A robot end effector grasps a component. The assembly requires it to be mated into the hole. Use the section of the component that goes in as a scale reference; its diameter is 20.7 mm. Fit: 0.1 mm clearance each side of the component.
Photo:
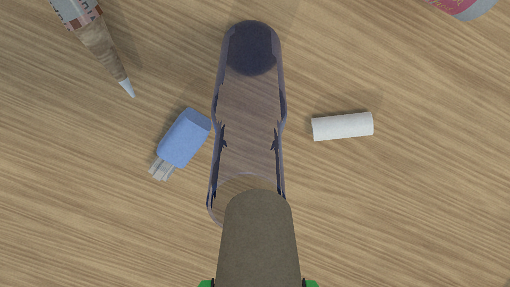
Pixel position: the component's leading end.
[258, 215]
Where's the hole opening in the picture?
[246, 205]
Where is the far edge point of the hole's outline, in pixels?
[246, 232]
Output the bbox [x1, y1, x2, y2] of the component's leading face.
[225, 188, 291, 239]
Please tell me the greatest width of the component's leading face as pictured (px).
66 px
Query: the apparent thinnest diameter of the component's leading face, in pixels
51 px
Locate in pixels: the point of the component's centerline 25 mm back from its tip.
[258, 282]
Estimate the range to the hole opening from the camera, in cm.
14.8 cm
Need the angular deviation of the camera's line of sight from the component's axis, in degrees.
41 degrees
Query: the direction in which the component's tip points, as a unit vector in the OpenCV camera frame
[0.00, -0.54, 0.84]
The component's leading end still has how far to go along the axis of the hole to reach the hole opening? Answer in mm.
4 mm
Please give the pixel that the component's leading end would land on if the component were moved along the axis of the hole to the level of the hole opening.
[258, 205]
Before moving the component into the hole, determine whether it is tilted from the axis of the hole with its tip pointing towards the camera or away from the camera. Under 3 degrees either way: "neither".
neither
